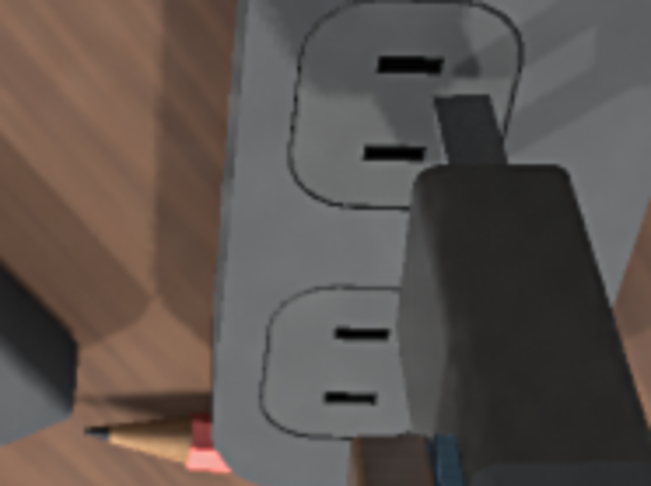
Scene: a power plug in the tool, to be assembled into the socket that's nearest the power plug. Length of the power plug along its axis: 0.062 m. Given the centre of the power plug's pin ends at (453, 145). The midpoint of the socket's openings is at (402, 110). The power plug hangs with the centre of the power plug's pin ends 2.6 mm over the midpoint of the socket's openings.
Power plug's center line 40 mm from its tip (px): (511, 398)
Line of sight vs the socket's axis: 39 degrees
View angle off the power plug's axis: 38 degrees
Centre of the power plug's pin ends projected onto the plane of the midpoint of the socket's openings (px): (451, 130)
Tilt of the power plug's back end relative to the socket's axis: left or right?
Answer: Right
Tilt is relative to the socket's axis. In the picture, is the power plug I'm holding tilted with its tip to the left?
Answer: Yes
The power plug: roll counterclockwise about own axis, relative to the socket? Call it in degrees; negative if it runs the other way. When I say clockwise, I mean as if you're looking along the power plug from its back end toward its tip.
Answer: 3
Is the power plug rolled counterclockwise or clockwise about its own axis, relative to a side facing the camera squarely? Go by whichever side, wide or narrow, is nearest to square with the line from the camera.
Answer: Clockwise
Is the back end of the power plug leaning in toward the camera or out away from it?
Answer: toward
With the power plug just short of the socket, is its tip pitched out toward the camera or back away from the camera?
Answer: Back away from the camera
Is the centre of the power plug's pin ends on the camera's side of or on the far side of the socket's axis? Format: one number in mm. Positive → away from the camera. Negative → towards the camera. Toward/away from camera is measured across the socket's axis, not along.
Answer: 4.2
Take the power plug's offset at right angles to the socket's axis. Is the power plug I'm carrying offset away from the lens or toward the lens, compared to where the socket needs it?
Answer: It's offset away from the lens.
